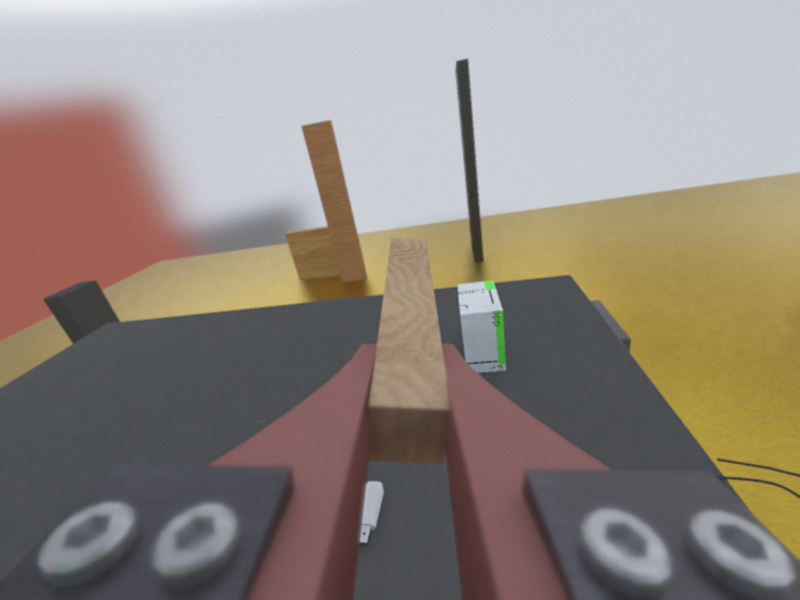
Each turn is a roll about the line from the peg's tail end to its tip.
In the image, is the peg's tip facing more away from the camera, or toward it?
Away

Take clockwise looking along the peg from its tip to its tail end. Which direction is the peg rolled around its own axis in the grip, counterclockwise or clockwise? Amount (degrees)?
3° counterclockwise
